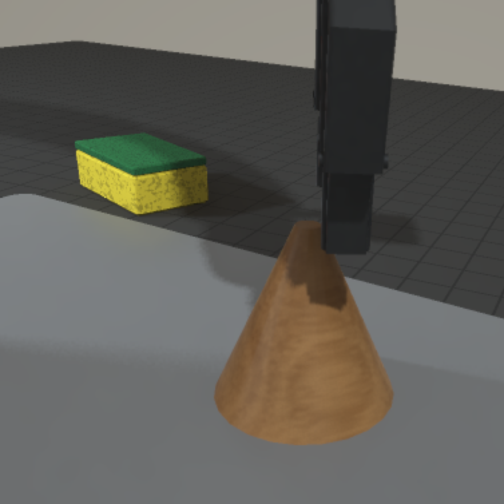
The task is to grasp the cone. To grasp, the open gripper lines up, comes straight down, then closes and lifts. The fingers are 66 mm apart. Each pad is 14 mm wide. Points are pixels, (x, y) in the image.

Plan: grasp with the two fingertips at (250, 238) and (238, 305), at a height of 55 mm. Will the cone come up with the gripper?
No
